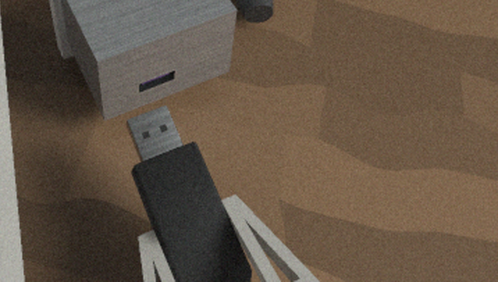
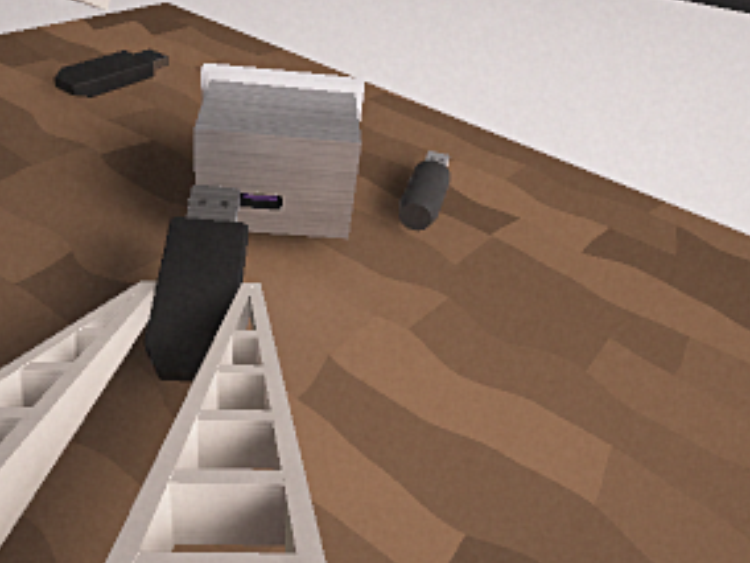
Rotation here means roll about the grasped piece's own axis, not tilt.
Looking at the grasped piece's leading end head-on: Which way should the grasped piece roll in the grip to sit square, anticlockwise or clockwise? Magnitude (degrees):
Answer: 7° clockwise
